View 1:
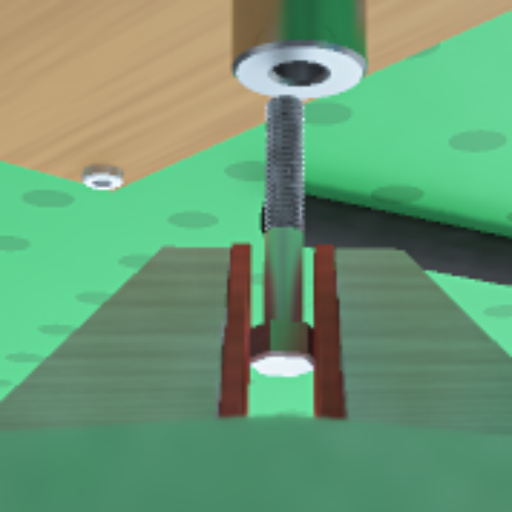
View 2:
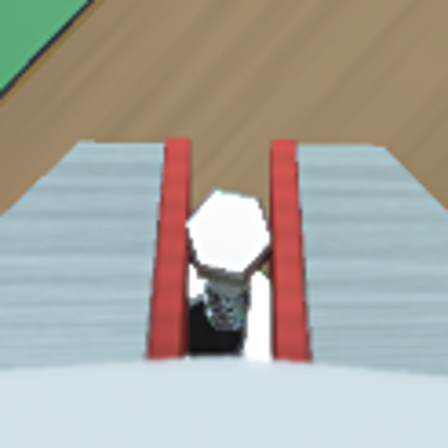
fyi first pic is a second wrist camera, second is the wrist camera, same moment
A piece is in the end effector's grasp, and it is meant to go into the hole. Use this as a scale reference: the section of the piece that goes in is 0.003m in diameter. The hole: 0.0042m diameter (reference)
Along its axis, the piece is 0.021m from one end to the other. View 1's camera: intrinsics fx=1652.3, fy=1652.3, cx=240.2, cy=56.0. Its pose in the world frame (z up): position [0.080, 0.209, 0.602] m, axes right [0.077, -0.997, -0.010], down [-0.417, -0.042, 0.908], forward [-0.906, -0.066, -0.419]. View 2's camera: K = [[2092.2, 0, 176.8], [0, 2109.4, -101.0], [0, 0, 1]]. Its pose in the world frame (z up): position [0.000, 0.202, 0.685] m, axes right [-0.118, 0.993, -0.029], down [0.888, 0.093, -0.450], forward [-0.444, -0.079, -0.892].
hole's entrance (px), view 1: (299, 73)
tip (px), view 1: (285, 103)
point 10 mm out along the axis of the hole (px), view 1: (299, 194)
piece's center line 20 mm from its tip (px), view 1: (282, 350)
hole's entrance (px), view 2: (211, 328)
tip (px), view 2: (227, 309)
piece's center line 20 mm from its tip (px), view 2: (228, 237)
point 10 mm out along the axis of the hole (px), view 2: (208, 284)
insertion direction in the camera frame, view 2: [0.03, 0.45, 0.89]
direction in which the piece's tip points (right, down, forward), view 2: [0.02, 0.38, 0.92]
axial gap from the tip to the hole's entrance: 2.2 mm
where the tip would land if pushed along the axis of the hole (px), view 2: (228, 318)
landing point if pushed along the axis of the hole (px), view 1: (285, 77)

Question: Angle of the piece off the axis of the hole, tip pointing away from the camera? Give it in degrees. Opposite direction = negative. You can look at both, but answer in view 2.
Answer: 4

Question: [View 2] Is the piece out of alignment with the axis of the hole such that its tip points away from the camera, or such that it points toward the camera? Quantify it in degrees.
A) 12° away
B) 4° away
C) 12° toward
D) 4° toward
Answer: B

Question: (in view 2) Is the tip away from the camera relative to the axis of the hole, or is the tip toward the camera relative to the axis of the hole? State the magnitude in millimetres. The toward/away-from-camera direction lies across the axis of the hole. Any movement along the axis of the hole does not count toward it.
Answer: away, 0.6 mm
